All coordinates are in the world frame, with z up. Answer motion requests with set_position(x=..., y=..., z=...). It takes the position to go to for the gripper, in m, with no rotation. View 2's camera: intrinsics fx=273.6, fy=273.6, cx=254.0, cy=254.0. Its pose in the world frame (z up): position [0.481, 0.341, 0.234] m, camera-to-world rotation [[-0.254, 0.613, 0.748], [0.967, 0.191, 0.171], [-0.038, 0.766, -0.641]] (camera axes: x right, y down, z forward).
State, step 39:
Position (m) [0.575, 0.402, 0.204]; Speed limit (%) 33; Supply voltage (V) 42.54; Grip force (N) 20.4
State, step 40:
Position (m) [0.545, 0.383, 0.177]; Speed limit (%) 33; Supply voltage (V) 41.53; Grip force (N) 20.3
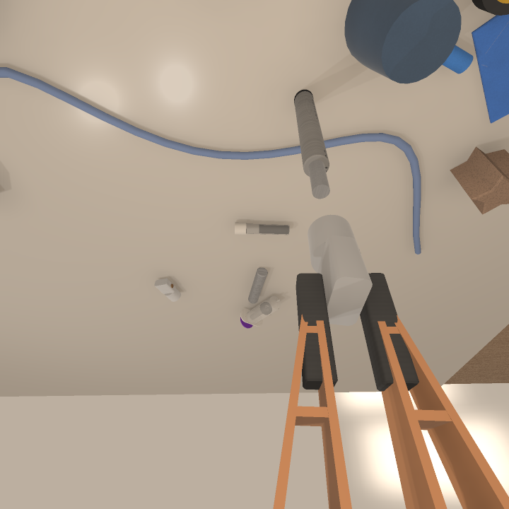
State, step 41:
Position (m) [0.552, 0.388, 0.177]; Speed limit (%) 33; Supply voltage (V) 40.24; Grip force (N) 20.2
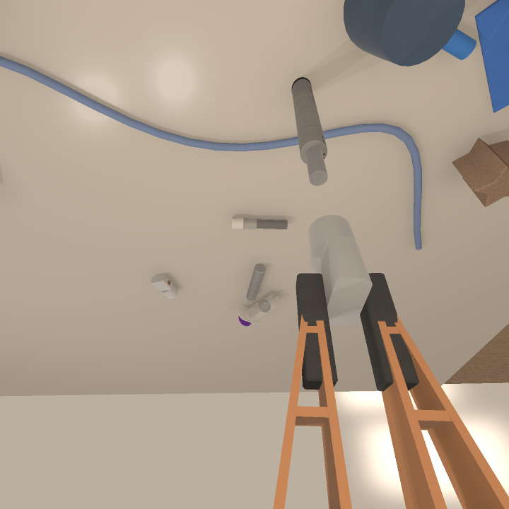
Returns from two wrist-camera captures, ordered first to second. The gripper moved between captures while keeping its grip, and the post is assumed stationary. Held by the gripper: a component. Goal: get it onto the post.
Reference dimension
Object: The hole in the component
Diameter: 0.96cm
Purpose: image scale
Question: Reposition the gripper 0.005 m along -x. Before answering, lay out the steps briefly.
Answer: Now at [0.552, 0.388, 0.177]
Move by [-0.005, 0.000, 0.000]
x: 0.552 - 0.005 = 0.547
y: 0.388 + 0.000 = 0.388
z: 0.177 + 0.000 = 0.177
So: set_position(x=0.547, y=0.388, z=0.177)
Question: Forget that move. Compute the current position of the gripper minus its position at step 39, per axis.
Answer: [-0.023, -0.014, -0.027]
